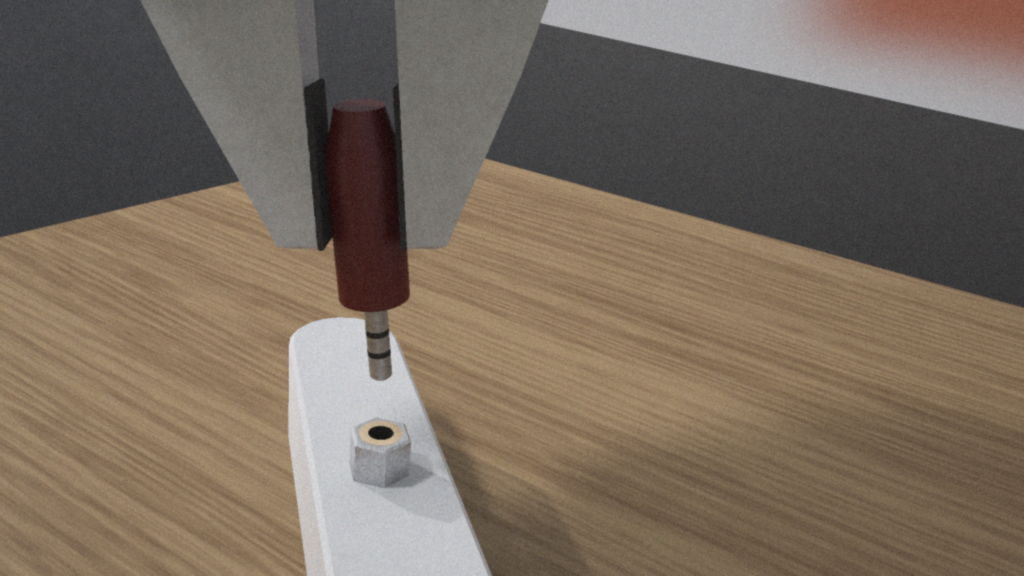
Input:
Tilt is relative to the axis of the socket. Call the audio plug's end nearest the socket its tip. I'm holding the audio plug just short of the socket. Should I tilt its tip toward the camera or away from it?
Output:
Toward the camera.
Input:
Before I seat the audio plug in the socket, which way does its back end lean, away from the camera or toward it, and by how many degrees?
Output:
Toward the camera, by 1.9 degrees.
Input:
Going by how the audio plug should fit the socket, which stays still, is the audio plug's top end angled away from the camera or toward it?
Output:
The top end is angled 1.9 degrees toward the camera.
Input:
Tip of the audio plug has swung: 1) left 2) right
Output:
2
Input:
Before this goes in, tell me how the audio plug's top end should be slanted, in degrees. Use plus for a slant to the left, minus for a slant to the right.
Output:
-6.7°
